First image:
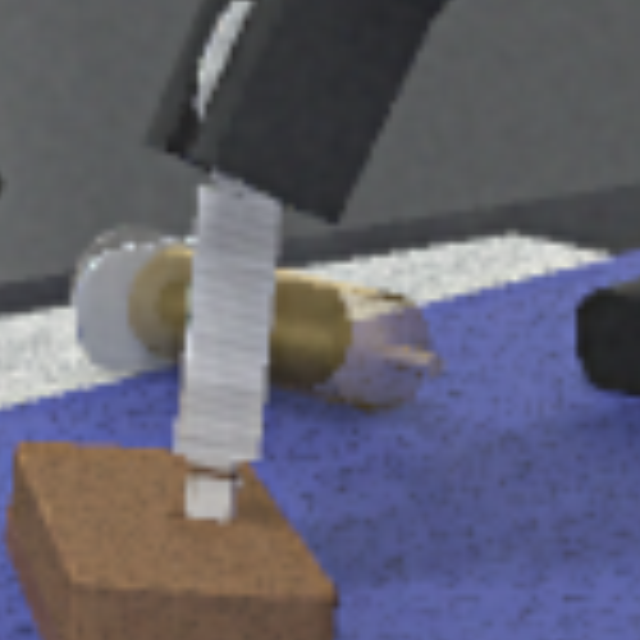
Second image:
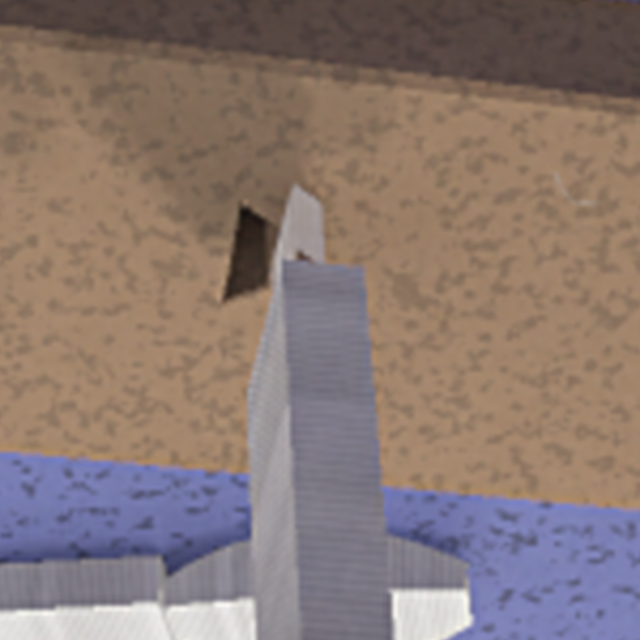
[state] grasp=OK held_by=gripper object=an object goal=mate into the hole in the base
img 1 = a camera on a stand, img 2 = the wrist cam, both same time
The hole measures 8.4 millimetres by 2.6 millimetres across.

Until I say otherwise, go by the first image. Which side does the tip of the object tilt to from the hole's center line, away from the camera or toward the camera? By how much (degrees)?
1 degree away
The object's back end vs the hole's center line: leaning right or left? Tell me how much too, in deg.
0 degrees
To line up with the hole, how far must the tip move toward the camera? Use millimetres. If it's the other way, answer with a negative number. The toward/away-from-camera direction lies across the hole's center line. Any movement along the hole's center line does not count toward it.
-1.9
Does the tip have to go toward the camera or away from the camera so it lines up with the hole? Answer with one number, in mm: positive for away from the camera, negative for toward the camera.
1.9
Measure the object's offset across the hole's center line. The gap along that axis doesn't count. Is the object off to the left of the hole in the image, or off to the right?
It's off to the right.
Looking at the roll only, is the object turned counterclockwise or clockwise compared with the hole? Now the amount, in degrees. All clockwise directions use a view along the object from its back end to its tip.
2 degrees clockwise
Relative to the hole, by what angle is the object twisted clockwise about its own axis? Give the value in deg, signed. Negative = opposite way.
2
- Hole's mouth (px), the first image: (187, 514)
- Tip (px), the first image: (210, 517)
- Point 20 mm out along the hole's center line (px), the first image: (199, 373)
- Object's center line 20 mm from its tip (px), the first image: (223, 378)
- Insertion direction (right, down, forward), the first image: [-0.11, 0.95, 0.29]
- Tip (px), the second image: (297, 226)
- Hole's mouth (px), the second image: (252, 257)
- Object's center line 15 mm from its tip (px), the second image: (308, 408)
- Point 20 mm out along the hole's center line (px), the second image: (253, 506)
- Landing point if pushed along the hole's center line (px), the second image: (297, 224)
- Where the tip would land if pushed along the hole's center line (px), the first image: (210, 519)
